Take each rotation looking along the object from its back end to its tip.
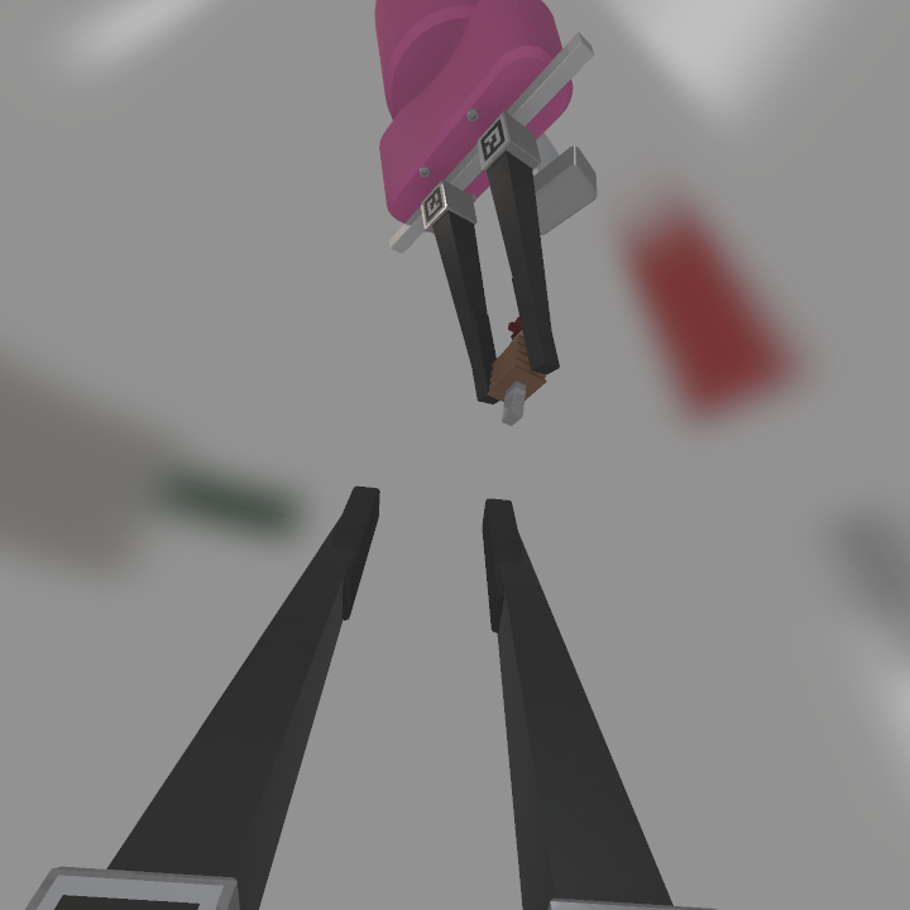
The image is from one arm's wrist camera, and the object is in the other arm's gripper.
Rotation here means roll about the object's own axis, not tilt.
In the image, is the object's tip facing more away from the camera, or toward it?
toward
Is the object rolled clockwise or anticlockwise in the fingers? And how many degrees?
14° clockwise
